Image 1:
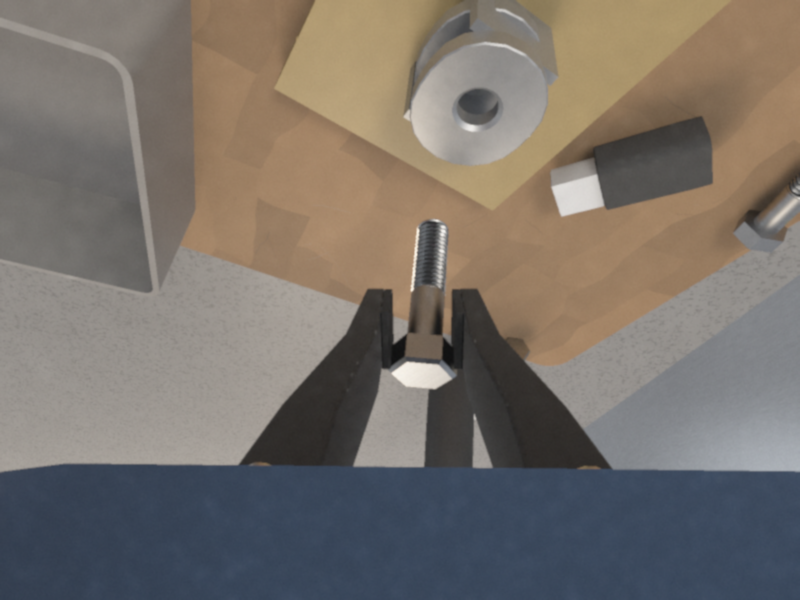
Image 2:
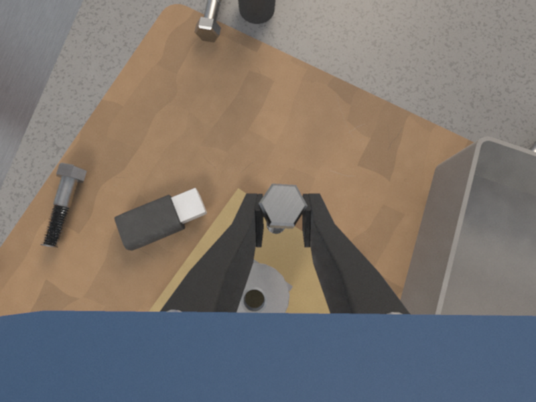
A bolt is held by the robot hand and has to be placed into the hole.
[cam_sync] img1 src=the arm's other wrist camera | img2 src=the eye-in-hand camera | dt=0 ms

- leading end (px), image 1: [433, 229]
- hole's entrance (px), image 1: [477, 110]
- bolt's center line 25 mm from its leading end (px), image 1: [428, 292]
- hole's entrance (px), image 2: [254, 300]
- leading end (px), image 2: [276, 224]
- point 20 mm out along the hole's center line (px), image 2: [253, 303]
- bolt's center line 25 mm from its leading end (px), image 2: [278, 216]
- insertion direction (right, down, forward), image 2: [-0.03, 0.21, 0.98]
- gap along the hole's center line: 8 mm
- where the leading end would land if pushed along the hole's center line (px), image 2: [275, 226]
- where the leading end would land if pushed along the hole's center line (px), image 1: [434, 211]
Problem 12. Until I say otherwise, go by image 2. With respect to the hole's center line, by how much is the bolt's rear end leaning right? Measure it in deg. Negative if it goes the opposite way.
0.1
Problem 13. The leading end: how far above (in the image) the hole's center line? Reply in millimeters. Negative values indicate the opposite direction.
38
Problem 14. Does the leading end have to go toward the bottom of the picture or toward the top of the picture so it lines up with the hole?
down
